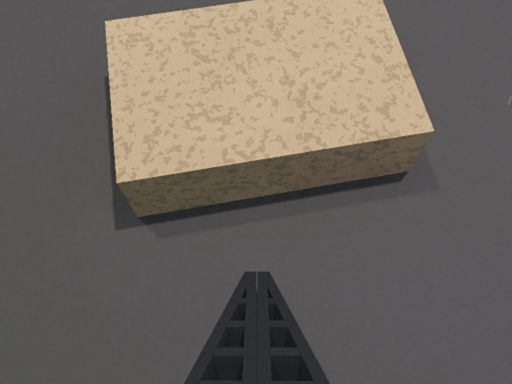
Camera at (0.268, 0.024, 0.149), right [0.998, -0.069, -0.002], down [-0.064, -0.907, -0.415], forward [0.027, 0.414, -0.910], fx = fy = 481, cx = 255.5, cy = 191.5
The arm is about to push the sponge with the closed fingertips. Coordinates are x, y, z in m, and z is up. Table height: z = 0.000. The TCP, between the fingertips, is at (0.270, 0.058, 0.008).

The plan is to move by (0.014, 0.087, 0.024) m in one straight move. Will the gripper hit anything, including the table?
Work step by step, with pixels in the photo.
Path of the gripper's tip: (257, 284) to (279, 1)
Height above the table: 0.008 m to 0.032 m
After 0.030 m, a finger hits the sponge at (253, 171).
Answer: Yes

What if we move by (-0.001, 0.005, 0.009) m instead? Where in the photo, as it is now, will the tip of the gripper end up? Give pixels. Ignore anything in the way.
(253, 260)
